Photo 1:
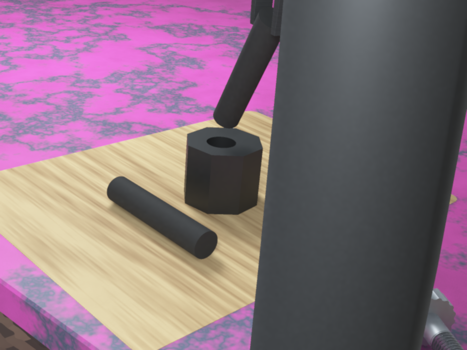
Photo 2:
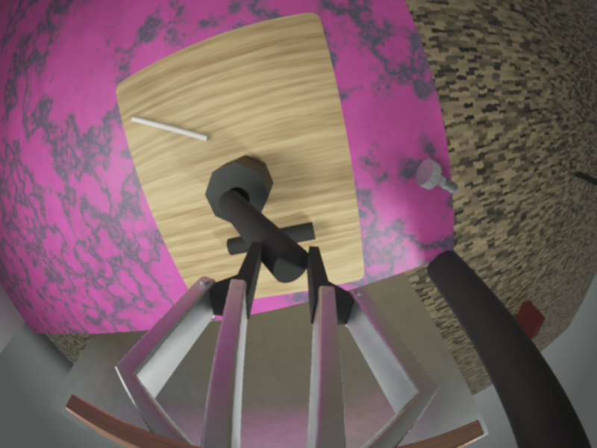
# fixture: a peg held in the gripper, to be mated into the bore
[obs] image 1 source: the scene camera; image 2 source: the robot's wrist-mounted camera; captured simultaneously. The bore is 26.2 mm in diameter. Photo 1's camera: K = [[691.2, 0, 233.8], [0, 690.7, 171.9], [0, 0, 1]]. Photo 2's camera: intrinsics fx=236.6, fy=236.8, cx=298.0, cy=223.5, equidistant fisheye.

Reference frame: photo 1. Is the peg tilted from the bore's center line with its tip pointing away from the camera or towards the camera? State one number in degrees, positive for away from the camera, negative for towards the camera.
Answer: 28

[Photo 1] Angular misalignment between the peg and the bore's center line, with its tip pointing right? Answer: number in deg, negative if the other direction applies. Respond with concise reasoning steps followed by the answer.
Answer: Tip at [226, 117]
50 mm back along its center line: [244, 79]
If it were straight, that would be at [230, 61]
The difference has a component of 14.9 px right
At about 1.21 px/mm, that's 14.9 / 1.21 = 12.3 mm
Its back end leans asin(12.3 / 50) = 14° that way, so its tip points left
Answer: -14

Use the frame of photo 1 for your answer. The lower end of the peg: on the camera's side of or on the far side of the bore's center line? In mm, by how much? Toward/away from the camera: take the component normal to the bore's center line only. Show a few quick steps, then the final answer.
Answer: Photo 1: tip at [226, 117], bore at [221, 142]
Photo 2: tip at [230, 202], bore at [237, 199]
Let g be the gap along the axis, d the offset away from photo 1's camera, and s the offset to the right in photo 1
s ≈ 2.4 mm
In photo 1 it looks 21.6 mm out along the axis: 0.93 g + 0.38 d = 21.6
In photo 2 it looks -4.0 mm across the axis (right is positive): -0.99 d - 0.12 s = -4.0
Solving: g = 21.7 mm, d = 3.7 mm
Answer: 3.7 mm to the far side

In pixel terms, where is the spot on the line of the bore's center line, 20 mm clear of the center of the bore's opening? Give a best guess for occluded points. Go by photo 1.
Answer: [223, 120]

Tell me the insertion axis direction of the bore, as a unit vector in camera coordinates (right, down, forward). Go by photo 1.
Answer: [-0.08, 0.91, 0.41]

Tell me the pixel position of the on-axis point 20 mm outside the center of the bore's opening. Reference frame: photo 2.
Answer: [233, 205]

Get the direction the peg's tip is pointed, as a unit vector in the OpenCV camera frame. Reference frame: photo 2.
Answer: [-0.53, -0.38, 0.76]

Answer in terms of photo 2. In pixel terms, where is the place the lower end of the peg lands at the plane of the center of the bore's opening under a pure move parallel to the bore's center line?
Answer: [235, 195]

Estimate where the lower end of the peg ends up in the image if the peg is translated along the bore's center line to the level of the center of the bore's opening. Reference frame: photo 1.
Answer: [224, 140]
